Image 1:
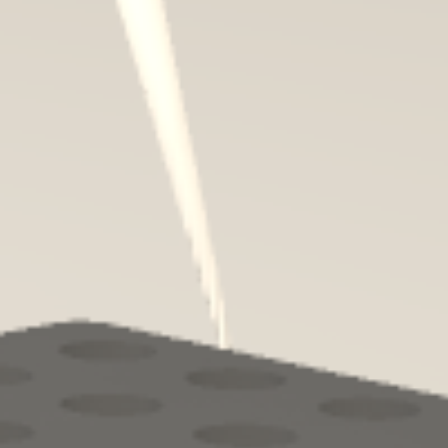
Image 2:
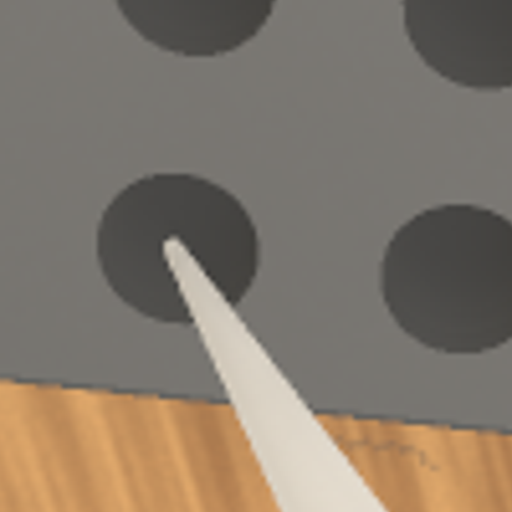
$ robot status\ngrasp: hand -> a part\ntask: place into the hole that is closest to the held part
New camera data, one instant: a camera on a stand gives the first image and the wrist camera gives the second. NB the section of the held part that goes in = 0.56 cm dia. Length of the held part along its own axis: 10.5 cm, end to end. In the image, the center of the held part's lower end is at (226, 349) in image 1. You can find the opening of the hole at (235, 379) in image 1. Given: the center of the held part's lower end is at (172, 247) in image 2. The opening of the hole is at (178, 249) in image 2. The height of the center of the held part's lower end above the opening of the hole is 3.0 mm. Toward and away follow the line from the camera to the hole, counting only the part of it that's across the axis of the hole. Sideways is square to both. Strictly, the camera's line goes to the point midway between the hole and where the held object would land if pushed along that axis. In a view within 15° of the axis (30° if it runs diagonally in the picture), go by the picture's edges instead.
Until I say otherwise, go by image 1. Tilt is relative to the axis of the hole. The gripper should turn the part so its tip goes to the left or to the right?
So the tip goes to the left.

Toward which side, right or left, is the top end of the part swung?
left

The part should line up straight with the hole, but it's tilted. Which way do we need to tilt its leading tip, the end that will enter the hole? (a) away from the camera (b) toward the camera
a

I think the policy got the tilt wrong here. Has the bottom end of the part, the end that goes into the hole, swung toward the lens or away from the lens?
toward

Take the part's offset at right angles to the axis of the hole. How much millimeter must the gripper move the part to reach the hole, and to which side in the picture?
0.9 mm to the right

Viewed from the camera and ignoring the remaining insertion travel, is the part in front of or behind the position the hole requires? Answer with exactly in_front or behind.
in_front

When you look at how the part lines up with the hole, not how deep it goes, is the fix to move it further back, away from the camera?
Yes
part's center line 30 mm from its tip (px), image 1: (150, 41)
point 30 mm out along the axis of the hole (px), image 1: (243, 64)
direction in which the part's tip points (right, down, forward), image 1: [0.24, 0.97, 0.02]
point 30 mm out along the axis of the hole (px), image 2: (82, 448)
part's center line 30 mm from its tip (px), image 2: (300, 460)
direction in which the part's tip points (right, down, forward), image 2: [-0.40, -0.38, 0.83]
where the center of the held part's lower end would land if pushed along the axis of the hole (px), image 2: (181, 230)
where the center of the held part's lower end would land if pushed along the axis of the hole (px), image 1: (226, 380)
